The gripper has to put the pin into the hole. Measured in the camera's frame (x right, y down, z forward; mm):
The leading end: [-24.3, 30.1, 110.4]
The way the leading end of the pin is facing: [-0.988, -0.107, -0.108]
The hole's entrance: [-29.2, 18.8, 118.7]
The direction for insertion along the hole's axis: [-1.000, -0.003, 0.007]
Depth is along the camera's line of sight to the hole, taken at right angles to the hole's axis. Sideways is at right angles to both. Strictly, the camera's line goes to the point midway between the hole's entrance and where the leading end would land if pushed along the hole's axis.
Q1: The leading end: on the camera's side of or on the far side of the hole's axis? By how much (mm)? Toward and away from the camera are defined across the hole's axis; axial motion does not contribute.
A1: 5.7 mm to the camera's side
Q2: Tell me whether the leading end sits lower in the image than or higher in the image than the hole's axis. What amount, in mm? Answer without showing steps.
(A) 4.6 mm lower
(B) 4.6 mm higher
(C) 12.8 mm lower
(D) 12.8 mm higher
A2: C
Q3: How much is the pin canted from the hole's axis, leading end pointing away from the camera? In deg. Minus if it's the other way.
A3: -8
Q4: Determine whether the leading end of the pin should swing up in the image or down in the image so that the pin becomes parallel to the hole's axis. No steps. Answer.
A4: down
